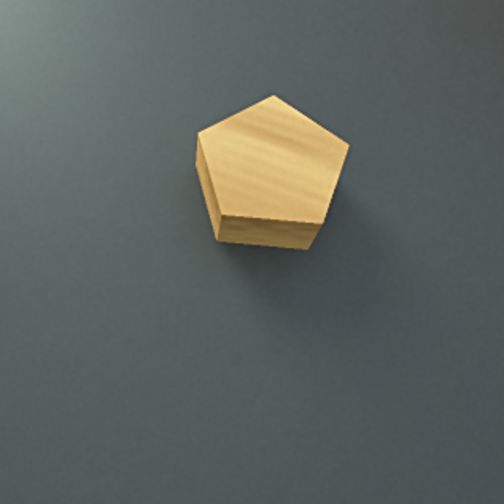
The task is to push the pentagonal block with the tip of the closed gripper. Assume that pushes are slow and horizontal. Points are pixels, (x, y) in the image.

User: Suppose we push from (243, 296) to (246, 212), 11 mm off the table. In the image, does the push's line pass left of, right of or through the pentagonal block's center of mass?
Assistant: Left of it

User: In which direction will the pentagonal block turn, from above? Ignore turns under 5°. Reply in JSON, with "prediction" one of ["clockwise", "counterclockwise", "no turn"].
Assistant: {"prediction": "clockwise"}
